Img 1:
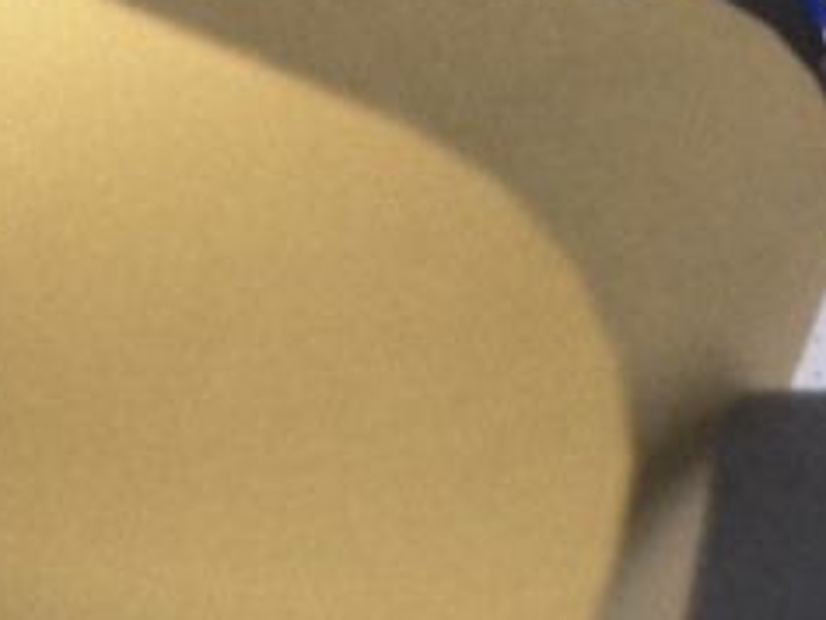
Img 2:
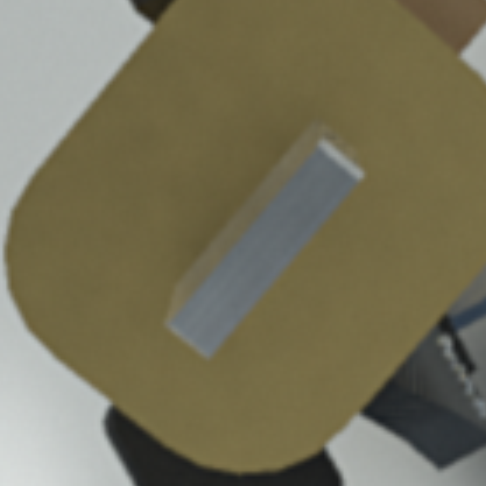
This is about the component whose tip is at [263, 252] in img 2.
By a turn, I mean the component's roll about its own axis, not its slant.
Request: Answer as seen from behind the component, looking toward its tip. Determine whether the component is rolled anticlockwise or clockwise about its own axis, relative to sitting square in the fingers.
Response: clockwise
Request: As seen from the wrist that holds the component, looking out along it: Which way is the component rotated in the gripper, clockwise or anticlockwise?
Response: clockwise
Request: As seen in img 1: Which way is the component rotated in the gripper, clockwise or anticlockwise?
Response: clockwise
